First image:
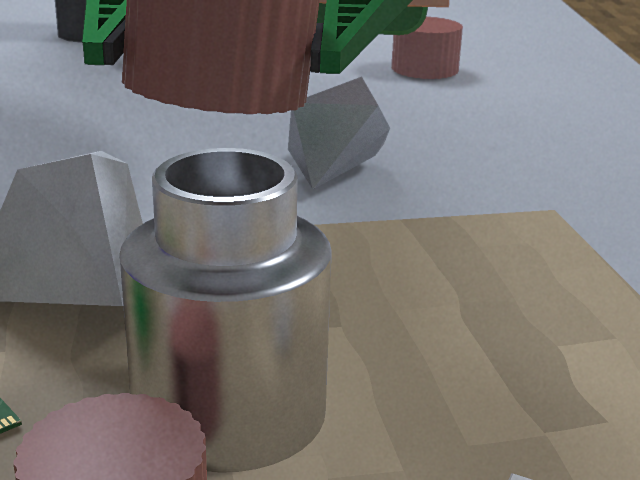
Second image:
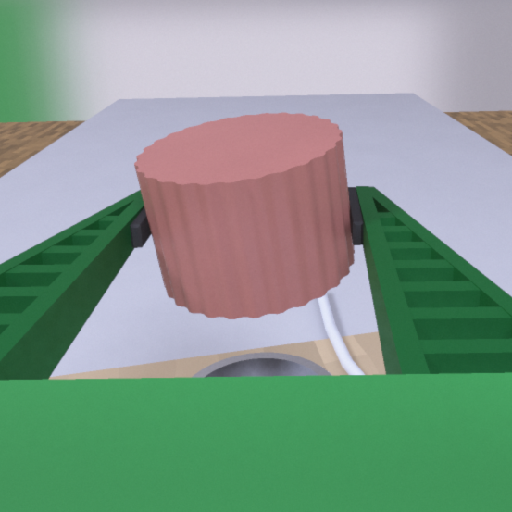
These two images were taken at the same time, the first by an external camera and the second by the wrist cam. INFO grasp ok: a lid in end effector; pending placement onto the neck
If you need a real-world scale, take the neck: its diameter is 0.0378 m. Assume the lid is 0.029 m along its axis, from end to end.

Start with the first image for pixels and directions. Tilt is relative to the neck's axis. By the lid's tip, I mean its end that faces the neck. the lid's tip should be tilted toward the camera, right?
no

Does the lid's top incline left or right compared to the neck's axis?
right

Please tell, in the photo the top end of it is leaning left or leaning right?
right

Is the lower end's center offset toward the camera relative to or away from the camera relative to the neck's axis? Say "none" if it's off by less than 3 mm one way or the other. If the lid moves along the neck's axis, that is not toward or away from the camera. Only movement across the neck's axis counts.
toward

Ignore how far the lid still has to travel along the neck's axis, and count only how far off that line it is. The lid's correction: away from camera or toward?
Away from the camera.

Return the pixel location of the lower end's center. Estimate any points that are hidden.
[215, 90]

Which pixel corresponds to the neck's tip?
[225, 173]

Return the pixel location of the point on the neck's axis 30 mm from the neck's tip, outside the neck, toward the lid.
[223, 60]

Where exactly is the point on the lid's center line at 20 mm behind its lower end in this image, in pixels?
[223, 4]

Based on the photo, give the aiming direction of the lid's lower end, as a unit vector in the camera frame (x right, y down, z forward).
[-0.13, 0.93, 0.35]

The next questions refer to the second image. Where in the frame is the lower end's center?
[260, 263]

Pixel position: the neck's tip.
[258, 397]

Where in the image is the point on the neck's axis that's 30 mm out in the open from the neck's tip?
[252, 272]

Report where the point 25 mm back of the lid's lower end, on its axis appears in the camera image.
[242, 160]

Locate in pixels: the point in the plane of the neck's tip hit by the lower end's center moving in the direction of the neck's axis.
[264, 364]

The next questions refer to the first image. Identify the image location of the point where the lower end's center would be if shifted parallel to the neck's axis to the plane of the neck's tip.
[217, 192]
